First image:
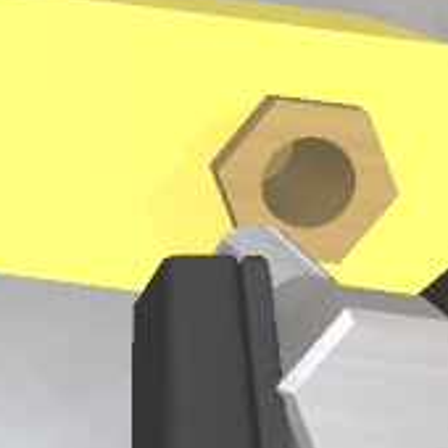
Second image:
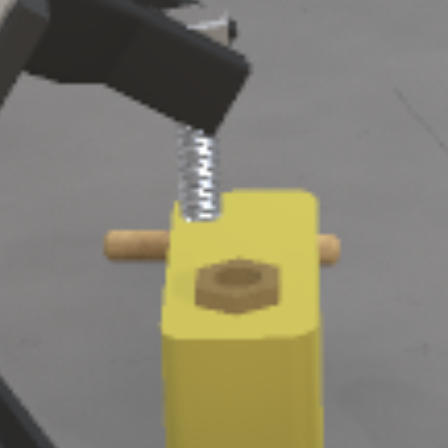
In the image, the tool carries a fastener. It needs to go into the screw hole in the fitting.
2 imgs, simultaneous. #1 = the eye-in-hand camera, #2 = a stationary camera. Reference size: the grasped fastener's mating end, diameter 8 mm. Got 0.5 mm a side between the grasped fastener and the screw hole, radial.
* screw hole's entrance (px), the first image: [308, 183]
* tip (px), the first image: [254, 264]
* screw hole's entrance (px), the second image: [237, 277]
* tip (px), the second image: [201, 215]
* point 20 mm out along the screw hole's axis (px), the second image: [233, 170]
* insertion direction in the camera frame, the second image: [0.03, 0.99, 0.15]
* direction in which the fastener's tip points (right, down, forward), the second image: [0.04, 0.99, 0.13]
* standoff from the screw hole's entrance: 9 mm
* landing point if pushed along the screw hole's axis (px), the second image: [203, 263]
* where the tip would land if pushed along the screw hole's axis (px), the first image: [229, 239]
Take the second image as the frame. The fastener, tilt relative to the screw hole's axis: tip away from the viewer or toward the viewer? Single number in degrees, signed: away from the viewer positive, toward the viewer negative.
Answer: -1
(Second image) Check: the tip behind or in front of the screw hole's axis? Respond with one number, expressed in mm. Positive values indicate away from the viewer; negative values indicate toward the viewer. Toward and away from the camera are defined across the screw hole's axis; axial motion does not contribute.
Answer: 7
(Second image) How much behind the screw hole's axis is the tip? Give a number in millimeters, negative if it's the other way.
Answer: 7
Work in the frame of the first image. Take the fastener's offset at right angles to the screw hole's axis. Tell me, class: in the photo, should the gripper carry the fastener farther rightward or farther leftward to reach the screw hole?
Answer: It should carry it farther rightward.
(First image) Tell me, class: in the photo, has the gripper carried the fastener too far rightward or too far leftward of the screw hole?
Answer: It has carried it too far leftward.
